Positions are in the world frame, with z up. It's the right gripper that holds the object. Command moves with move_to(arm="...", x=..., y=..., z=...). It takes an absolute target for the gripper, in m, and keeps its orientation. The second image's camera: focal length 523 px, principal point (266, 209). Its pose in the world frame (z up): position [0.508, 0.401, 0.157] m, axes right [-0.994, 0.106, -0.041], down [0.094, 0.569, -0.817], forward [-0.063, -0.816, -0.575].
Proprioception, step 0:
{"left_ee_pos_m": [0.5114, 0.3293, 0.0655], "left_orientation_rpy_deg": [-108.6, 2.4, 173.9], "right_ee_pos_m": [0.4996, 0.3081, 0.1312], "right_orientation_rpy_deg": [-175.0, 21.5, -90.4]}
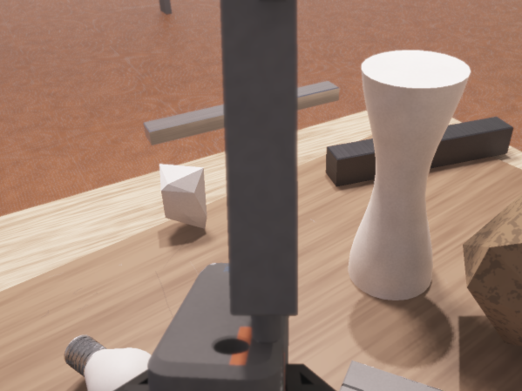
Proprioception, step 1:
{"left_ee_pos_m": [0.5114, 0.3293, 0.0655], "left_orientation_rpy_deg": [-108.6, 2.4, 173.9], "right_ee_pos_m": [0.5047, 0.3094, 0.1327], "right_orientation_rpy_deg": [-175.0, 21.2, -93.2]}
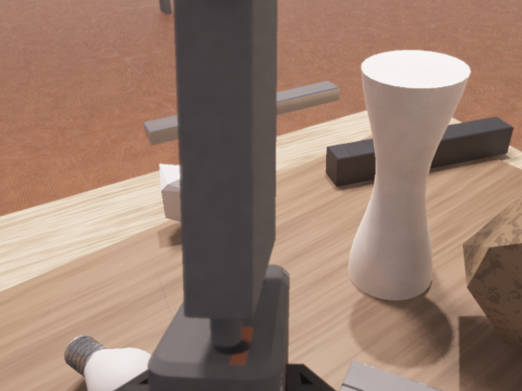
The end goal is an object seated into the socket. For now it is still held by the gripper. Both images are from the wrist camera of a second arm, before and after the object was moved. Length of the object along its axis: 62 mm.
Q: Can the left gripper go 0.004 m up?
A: move_to(arm="left", x=0.5114, y=0.3293, z=0.0695)
